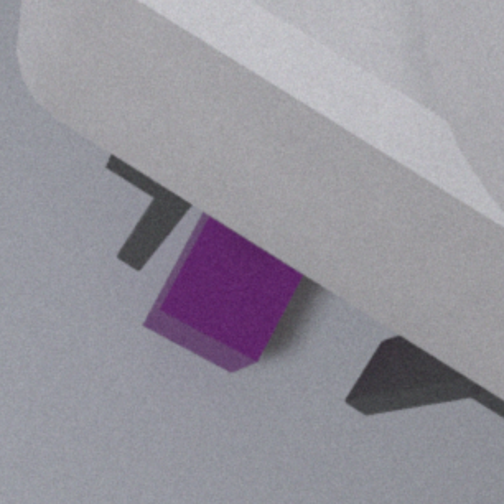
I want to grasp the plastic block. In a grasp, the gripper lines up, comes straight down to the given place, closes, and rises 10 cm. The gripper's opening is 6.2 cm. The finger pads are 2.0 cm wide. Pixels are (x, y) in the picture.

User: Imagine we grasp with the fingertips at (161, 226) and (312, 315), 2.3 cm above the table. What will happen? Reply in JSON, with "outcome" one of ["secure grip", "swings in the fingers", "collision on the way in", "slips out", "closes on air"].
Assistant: {"outcome": "secure grip"}
